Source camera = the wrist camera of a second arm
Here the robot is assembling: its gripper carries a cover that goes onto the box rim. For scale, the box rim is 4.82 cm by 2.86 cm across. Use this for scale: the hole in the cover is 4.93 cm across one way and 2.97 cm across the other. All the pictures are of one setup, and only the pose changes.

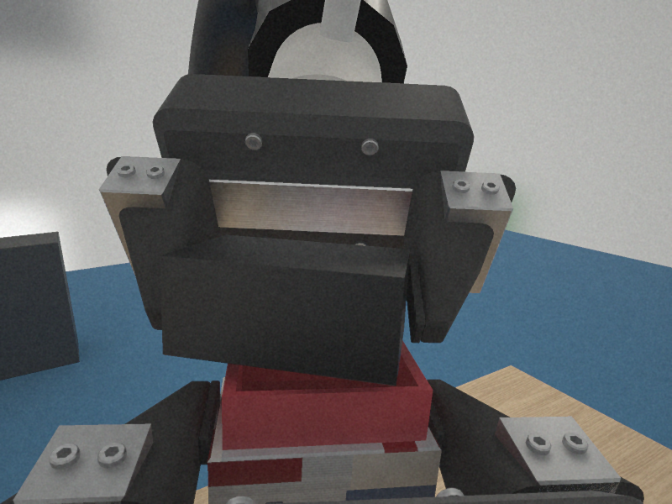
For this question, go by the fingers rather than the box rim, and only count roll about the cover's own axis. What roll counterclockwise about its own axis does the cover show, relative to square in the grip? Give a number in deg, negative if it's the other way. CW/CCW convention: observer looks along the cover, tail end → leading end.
-11
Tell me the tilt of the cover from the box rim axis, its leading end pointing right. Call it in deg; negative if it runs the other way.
1
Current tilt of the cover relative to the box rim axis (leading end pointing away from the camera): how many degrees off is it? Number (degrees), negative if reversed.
-5
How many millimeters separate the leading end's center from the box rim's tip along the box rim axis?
4.8 mm

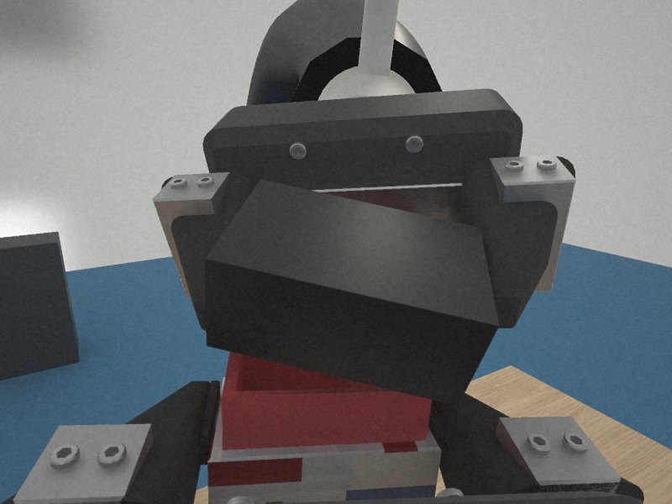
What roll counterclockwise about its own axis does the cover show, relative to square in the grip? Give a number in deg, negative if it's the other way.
-5
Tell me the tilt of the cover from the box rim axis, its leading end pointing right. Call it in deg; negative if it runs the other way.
-6
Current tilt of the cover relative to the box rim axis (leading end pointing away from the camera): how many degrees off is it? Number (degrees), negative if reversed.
20
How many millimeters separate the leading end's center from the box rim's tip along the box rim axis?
13.8 mm

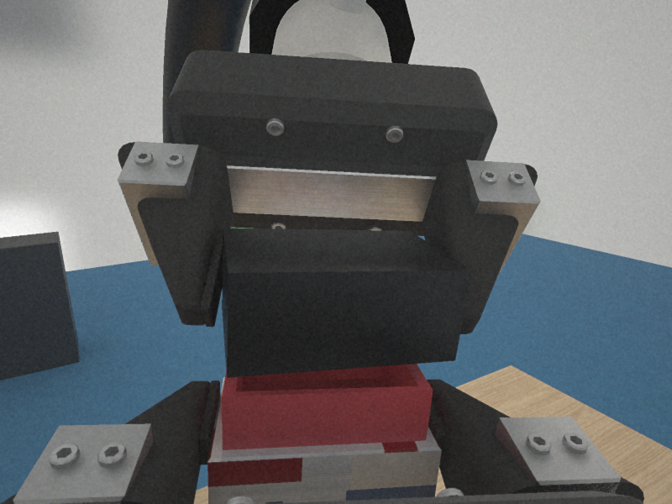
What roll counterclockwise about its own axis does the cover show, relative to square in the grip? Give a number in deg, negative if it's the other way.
13
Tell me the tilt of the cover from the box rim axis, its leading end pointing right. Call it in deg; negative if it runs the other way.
-2
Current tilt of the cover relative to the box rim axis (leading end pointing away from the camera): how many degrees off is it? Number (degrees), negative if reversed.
1
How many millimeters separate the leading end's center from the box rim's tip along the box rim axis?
6.7 mm

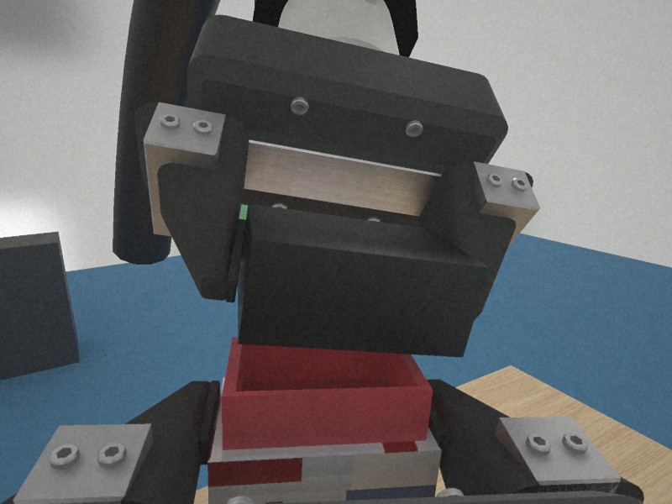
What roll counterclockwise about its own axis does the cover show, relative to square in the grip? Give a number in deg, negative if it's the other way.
4
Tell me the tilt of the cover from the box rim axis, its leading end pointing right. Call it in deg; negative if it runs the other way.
-7
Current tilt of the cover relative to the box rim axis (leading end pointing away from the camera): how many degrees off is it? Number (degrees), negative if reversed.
0
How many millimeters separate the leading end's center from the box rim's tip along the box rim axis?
10.1 mm

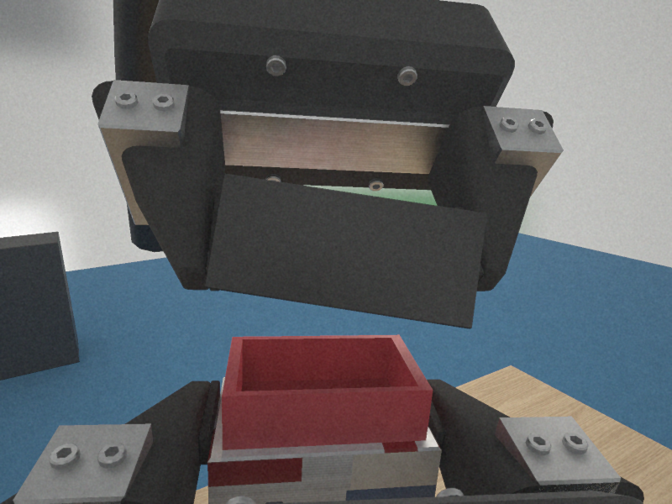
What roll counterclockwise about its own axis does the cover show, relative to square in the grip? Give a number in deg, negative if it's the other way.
-9
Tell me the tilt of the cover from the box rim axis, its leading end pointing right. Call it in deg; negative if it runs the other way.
-5
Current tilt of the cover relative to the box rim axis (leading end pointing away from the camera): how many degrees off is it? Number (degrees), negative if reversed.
-20
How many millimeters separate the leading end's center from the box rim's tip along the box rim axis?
17.9 mm

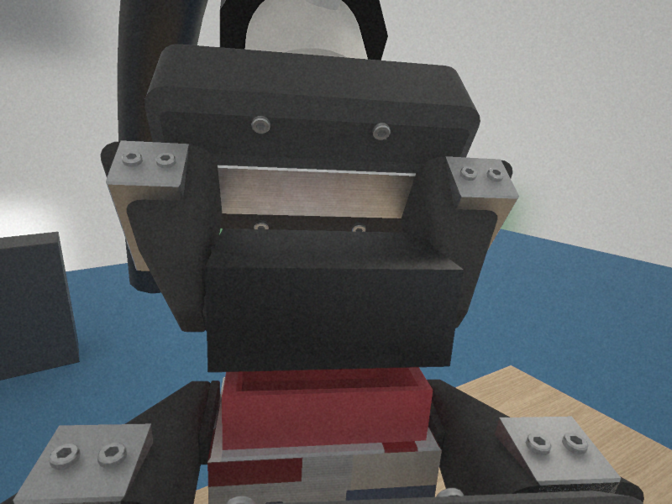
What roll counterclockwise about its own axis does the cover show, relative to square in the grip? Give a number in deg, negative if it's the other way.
0
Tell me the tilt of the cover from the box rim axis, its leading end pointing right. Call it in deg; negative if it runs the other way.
0
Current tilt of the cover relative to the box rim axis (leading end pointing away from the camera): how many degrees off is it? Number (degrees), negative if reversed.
0
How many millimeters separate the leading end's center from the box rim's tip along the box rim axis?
7.0 mm

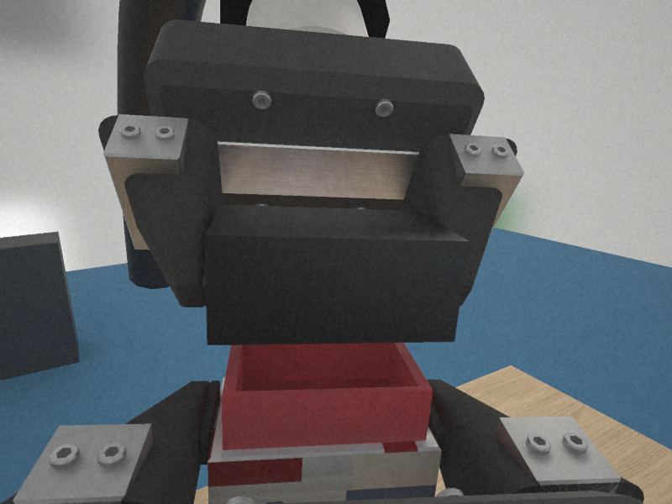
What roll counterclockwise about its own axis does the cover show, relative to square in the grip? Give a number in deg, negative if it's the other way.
0
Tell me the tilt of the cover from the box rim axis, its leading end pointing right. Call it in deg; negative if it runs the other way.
0
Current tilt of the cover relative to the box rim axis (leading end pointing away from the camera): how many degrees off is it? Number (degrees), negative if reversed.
0
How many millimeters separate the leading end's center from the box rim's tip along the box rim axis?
13.5 mm

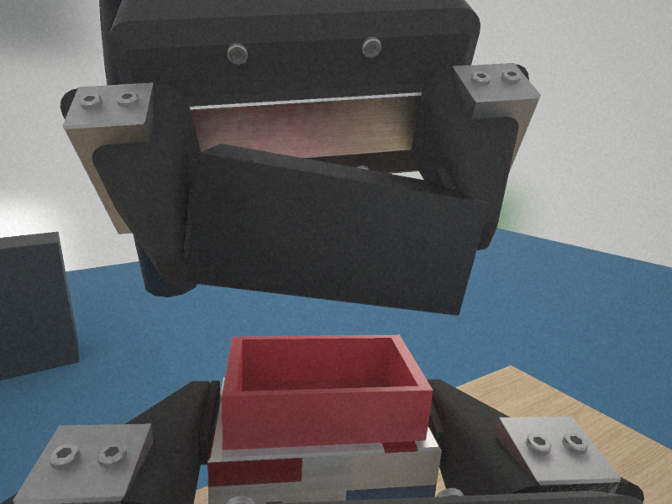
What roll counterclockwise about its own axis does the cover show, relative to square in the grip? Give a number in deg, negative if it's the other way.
0
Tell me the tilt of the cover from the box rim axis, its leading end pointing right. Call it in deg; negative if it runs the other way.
-7
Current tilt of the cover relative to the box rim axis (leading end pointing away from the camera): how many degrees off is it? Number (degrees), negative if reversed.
-1
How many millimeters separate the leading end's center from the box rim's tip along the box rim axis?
26.1 mm
